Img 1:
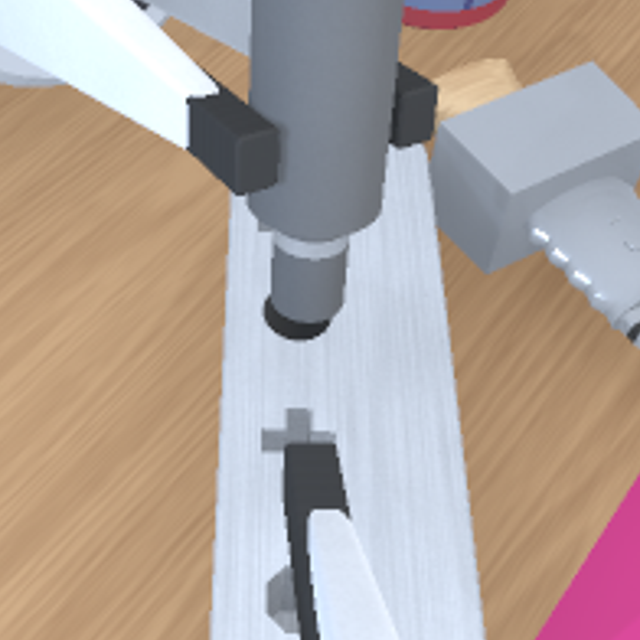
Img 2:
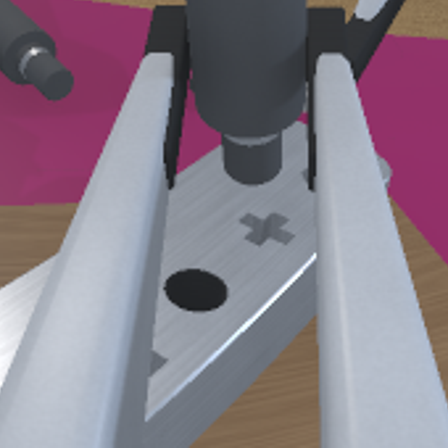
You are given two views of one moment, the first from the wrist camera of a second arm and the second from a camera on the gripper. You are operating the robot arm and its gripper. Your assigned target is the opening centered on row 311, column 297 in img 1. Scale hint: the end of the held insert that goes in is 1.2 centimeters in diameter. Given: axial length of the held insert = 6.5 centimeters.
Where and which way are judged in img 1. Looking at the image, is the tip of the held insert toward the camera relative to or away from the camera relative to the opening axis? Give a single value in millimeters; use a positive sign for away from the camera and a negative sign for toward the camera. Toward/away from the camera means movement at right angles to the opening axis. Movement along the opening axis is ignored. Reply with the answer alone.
-15.6
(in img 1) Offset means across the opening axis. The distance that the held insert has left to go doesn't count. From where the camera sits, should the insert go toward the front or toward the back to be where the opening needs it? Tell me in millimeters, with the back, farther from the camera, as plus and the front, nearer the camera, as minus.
+15.6 mm
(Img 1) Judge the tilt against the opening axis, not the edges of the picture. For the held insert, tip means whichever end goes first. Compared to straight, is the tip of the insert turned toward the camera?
Yes
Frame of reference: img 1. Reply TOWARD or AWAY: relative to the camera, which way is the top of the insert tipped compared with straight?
AWAY
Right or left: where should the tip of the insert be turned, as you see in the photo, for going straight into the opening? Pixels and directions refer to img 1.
left
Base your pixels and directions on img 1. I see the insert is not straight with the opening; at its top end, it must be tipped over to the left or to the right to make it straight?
It must be tipped to the right.
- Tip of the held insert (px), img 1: (306, 300)
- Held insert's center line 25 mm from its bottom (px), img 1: (315, 169)
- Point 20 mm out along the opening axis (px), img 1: (304, 246)
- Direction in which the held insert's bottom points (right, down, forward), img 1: [0.01, 0.85, 0.53]
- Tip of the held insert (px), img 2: (253, 164)
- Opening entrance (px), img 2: (196, 290)
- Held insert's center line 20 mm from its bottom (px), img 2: (250, 96)
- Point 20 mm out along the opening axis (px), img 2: (205, 219)
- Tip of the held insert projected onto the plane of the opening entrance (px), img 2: (238, 254)
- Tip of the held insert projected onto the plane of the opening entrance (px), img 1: (297, 383)
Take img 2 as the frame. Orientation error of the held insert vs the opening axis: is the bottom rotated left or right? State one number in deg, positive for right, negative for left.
8
